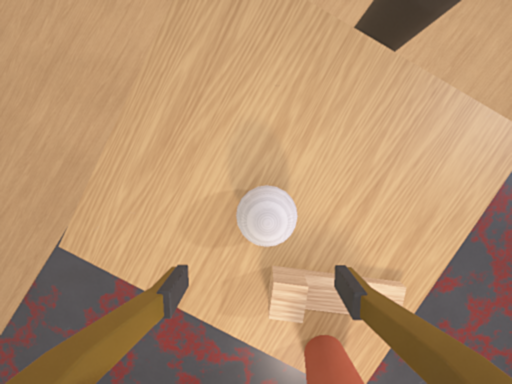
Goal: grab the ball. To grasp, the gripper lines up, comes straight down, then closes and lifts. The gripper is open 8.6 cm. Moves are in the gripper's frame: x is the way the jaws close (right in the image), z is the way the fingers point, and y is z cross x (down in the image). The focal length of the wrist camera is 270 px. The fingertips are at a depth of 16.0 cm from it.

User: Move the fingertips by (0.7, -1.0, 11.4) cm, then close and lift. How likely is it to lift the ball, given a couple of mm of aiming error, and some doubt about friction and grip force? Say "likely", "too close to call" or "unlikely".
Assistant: likely
